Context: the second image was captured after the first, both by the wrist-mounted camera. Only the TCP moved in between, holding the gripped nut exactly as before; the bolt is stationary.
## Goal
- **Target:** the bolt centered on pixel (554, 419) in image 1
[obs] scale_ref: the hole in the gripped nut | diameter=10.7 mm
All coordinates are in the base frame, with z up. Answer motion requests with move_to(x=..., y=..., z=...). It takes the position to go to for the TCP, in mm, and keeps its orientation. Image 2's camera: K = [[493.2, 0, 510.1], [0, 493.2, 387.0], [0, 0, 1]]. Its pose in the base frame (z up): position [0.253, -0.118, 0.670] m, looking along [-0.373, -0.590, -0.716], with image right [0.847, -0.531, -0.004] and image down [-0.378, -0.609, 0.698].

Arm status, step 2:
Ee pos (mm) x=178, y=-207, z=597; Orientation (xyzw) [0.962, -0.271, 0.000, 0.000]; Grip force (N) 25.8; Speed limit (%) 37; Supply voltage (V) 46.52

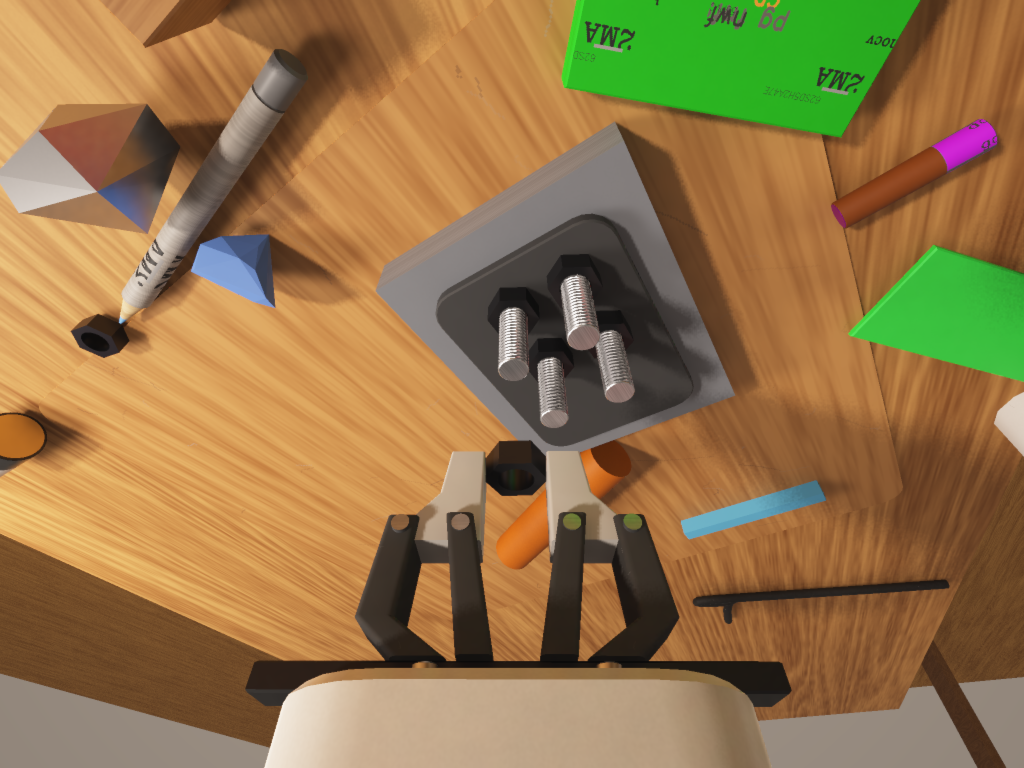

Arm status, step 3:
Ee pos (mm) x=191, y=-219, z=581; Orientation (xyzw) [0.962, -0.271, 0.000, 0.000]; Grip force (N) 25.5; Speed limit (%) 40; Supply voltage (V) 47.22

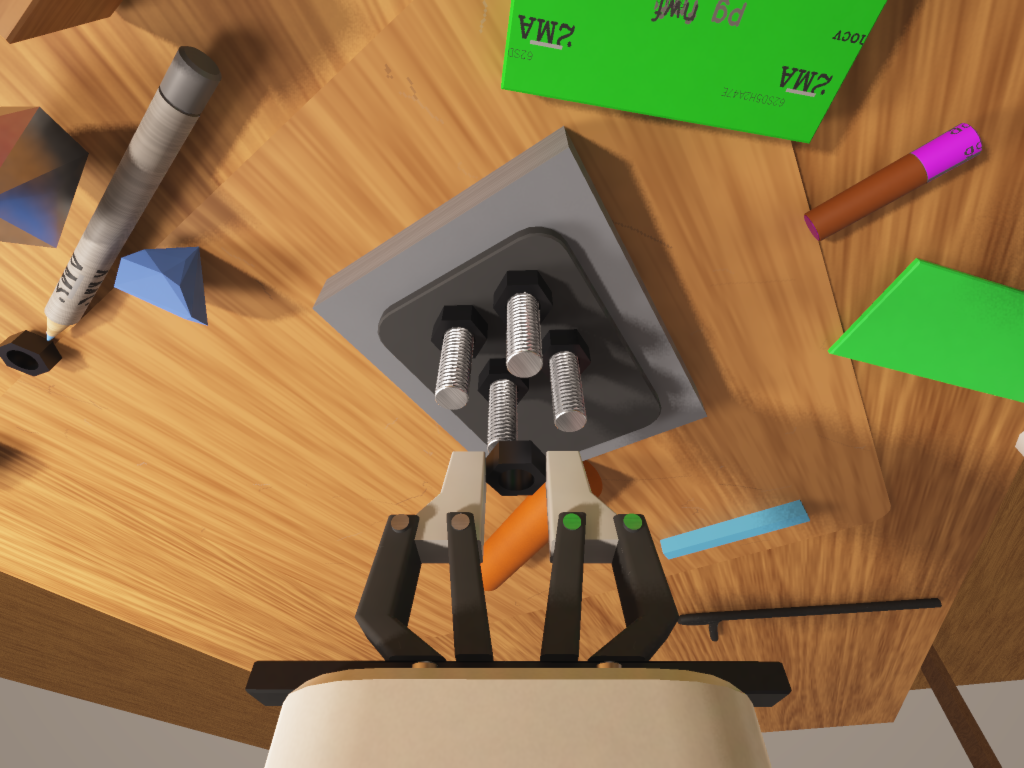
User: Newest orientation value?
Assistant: [0.962, -0.271, 0.000, 0.000]
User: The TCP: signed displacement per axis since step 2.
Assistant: x=13, y=-12, z=-16
